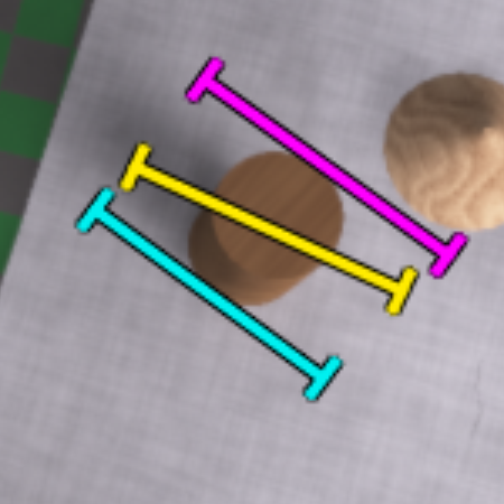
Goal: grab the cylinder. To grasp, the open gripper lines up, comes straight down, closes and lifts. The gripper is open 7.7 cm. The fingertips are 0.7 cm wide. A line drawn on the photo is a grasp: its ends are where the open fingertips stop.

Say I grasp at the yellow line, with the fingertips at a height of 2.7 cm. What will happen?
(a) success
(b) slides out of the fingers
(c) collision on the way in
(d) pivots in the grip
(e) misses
a
